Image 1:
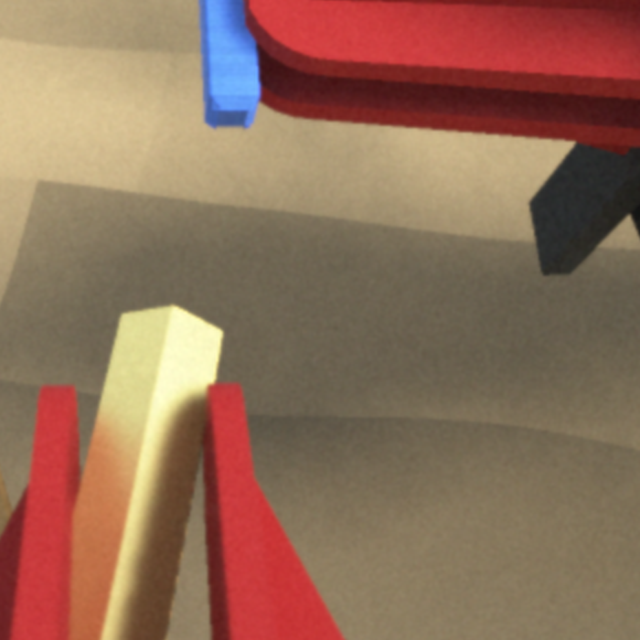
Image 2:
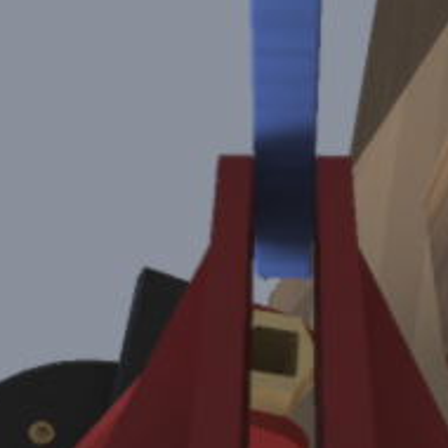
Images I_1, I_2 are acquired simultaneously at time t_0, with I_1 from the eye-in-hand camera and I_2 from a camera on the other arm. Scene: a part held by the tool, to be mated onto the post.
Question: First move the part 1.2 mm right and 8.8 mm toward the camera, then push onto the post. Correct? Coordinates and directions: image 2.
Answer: Not yet. Tilt the part's back end 9° right and 13° toward the camera, pivoting on its leading end. Turn it 3° clockwise, as seen from its back end. Then make that move, and slide it straight on.
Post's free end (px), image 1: (232, 118)
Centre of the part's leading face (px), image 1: (171, 336)
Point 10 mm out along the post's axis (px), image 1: (235, 187)
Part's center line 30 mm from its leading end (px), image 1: (119, 577)
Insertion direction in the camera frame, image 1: [-0.02, -0.94, 0.35]
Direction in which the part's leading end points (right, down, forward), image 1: [0.19, -0.85, 0.50]
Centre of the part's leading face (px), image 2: (274, 351)
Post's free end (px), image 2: (284, 263)
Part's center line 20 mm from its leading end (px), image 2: (253, 398)
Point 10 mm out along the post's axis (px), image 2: (283, 315)
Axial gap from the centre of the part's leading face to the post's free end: 30.6 mm
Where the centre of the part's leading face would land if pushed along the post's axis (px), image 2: (274, 205)
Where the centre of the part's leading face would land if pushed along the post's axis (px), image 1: (163, 110)
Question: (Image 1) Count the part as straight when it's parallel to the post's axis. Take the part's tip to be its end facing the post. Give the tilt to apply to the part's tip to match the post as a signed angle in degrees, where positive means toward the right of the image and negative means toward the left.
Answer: -11°
